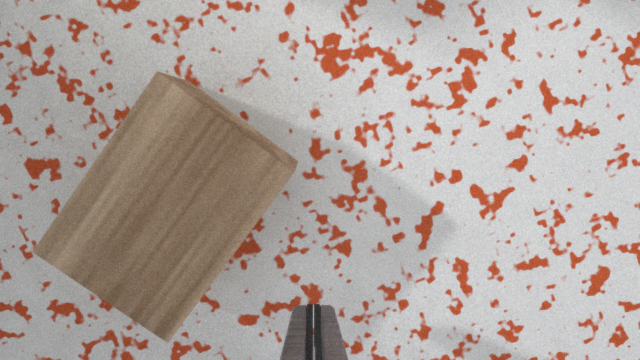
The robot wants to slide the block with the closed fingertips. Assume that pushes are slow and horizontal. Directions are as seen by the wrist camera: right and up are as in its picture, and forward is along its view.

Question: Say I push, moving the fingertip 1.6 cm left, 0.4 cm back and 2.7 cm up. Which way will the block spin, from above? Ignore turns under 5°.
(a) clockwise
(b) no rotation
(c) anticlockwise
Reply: c
